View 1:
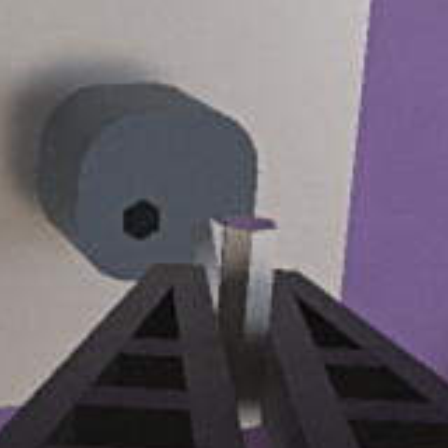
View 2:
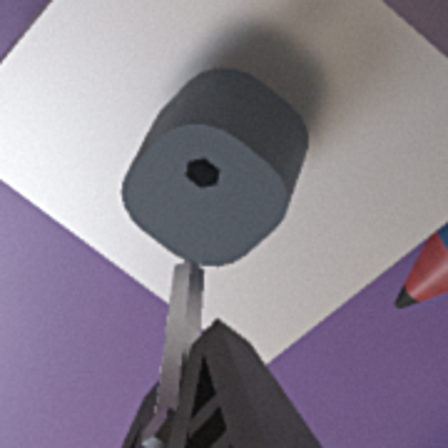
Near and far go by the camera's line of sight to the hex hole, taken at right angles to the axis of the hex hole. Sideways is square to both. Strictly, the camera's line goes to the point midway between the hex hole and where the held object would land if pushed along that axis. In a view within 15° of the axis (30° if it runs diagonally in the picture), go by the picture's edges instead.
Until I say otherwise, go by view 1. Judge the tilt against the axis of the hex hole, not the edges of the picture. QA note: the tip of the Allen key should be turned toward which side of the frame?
Left

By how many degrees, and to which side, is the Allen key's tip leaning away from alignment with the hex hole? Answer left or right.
20 degrees, right

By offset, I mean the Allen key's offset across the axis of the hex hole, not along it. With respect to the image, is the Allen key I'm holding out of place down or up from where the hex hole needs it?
up
